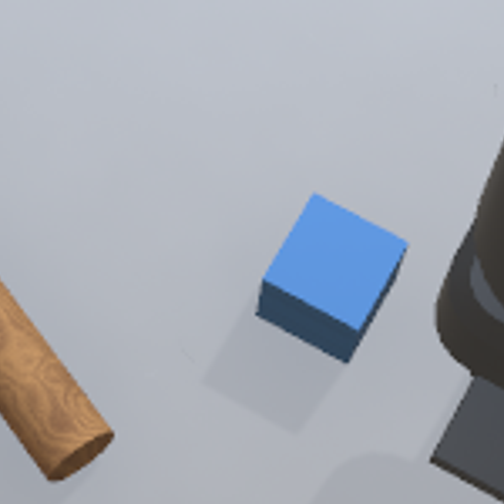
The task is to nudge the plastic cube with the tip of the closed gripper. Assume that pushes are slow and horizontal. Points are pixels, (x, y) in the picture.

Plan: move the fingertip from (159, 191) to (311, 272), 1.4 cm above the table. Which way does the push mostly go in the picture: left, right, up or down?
right

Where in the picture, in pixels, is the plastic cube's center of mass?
(330, 279)

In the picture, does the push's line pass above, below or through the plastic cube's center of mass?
Through it

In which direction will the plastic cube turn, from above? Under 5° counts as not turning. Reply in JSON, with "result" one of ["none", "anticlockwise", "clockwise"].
{"result": "none"}
